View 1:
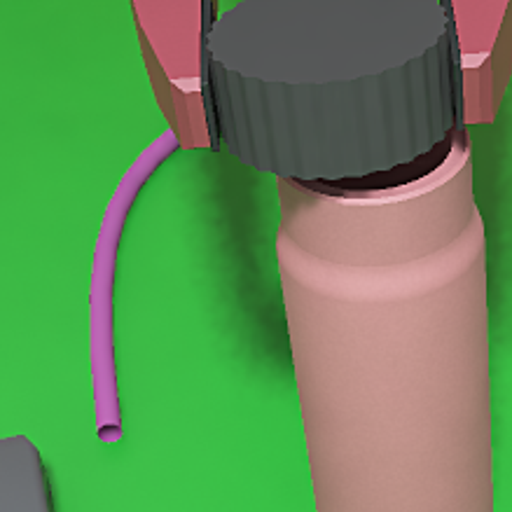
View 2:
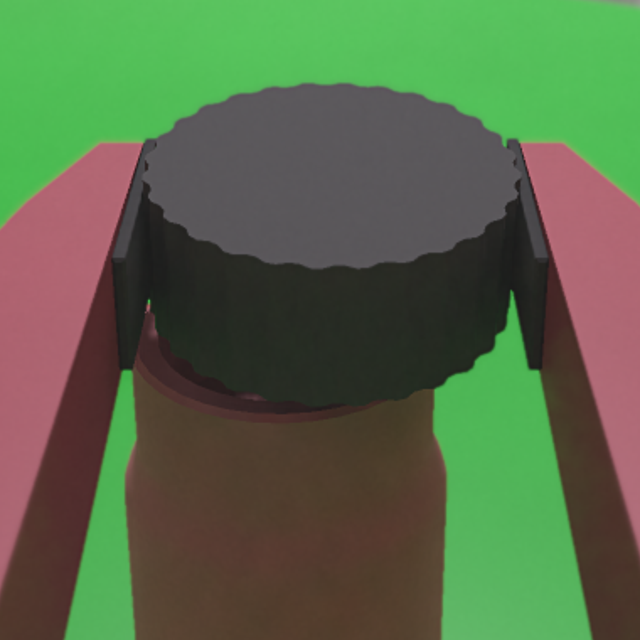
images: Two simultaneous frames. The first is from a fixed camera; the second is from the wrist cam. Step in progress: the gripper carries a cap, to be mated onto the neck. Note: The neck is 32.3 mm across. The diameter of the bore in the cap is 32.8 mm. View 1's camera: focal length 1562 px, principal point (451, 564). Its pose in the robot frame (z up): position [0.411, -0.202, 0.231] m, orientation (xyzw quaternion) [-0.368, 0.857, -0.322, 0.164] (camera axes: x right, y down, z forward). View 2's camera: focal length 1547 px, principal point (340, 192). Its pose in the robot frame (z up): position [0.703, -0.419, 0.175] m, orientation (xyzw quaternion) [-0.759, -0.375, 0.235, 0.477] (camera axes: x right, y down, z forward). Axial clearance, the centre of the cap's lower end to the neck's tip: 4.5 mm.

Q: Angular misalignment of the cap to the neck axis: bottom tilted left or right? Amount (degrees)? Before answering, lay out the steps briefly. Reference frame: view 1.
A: Bottom at (338, 120)
10 mm back along its center line: (331, 61)
If it were straight, that would be at (332, 64)
The difference has a component of 0.9 px left
At about 6.42 px/mm, that's 0.9 / 6.42 = 0.1 mm
Its top leans asin(0.1 / 10) = 1° that way, so its bottom points right
Final answer: Right, 1°
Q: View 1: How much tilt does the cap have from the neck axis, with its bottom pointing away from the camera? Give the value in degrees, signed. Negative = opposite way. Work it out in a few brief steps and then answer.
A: If it were straight, the cap would be seen about 58° from end-on
It's seen about 63° from end-on
Its top leans 63 - 58 = 5° away from the camera, so its bottom points toward the camera
Final answer: -5
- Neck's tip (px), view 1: (371, 143)
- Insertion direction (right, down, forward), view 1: [0.04, 0.67, 0.74]
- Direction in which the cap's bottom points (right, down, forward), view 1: [0.06, 0.73, 0.68]
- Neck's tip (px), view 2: (283, 331)
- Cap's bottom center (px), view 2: (330, 295)
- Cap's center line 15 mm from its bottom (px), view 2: (331, 170)
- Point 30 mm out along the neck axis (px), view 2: (278, 65)
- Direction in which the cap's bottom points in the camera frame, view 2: [-0.01, 0.86, 0.51]
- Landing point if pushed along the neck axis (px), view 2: (330, 332)
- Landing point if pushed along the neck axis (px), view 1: (341, 145)
